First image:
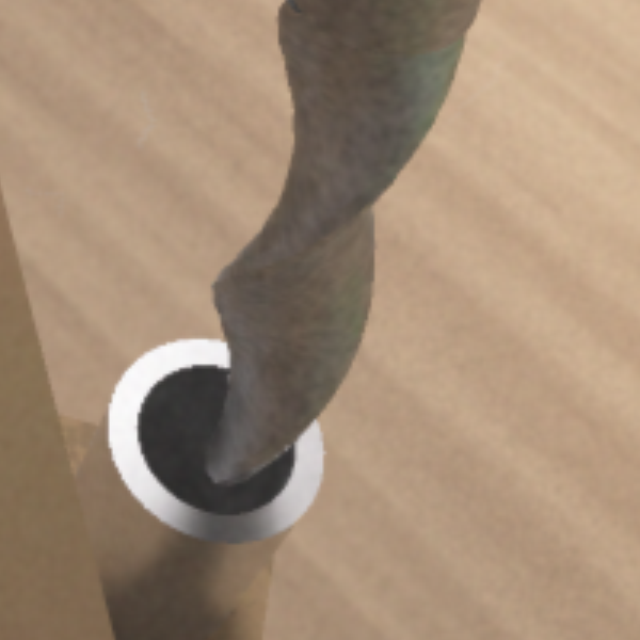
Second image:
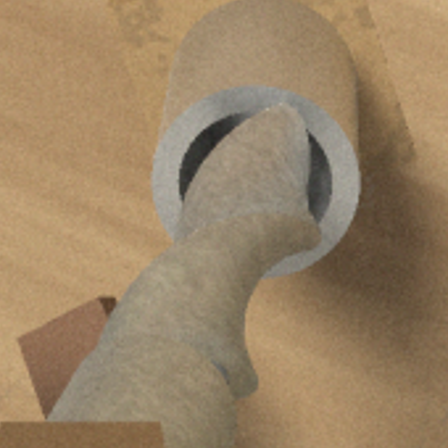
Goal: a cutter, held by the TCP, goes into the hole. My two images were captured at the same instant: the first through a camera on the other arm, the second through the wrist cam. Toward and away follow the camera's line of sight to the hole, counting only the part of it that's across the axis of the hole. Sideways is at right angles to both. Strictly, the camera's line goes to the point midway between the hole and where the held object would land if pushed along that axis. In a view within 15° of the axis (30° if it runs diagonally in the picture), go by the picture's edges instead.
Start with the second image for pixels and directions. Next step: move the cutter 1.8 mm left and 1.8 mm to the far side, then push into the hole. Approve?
No. Tilt the cutter's tail end 8.5° right, pivoting on its leading end. Then make that move, and guide it straight in.
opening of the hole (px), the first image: [216, 438]
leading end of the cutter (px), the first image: [250, 432]
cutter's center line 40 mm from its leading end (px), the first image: [359, 66]
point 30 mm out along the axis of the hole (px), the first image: [344, 225]
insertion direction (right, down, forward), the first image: [-0.15, 0.59, 0.79]
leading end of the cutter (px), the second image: [279, 166]
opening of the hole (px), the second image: [255, 183]
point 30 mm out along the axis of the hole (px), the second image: [241, 347]
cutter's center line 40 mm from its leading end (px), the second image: [173, 371]
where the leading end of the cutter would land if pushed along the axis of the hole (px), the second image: [279, 164]
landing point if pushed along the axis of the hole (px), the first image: [248, 435]
